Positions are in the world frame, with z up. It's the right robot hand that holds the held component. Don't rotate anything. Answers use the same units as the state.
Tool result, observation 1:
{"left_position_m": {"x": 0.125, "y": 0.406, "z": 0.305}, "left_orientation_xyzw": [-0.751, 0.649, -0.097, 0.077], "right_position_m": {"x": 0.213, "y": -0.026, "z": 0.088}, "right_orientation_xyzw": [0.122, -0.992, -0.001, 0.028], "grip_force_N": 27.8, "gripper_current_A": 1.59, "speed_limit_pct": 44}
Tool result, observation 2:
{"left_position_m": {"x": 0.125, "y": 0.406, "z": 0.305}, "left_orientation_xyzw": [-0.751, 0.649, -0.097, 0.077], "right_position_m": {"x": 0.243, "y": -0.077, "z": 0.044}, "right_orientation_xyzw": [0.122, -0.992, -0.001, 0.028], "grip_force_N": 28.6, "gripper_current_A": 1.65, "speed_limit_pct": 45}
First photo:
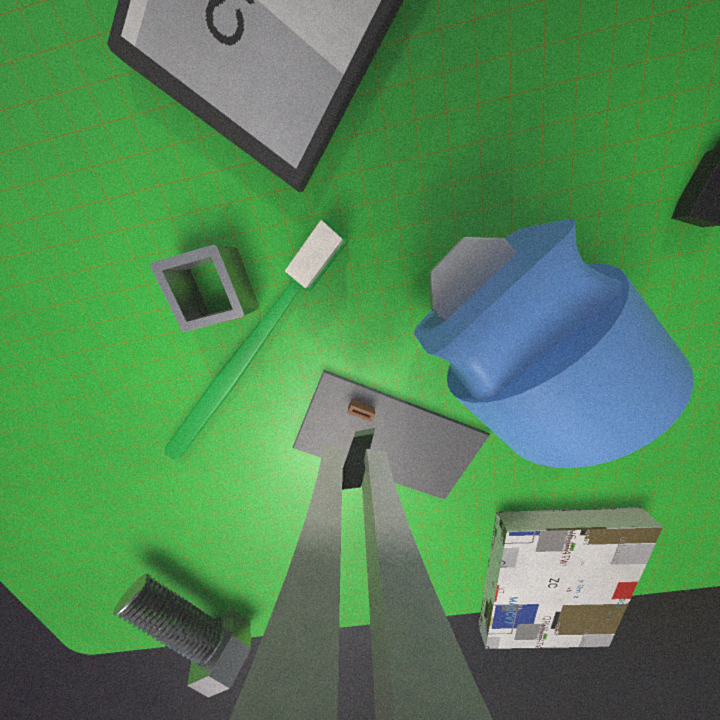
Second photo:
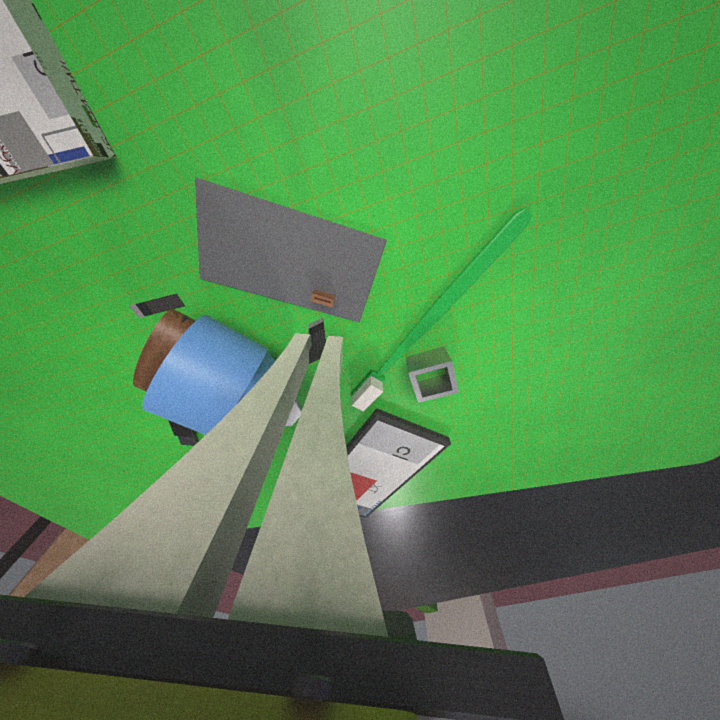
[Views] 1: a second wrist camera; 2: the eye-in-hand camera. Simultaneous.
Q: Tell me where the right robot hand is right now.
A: {"x": 0.243, "y": -0.077, "z": 0.044}
